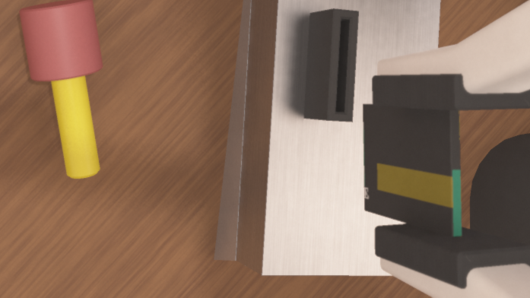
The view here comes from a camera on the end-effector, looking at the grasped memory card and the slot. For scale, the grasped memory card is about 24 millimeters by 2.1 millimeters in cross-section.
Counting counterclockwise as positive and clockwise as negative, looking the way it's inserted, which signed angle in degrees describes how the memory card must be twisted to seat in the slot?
-5°

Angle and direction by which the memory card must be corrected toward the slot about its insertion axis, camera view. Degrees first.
5° clockwise

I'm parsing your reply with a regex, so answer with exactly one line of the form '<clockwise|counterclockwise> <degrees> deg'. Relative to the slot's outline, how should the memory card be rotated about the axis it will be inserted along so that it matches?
clockwise 5 deg

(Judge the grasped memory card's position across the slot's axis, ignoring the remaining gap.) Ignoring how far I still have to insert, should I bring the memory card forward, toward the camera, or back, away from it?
I should bring it back.

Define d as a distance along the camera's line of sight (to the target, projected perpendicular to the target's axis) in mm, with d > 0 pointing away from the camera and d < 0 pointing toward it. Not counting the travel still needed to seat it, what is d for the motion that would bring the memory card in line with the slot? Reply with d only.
8

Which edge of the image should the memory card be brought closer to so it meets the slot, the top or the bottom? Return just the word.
top

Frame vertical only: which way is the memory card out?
Toward the bottom

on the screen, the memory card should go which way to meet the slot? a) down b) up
b
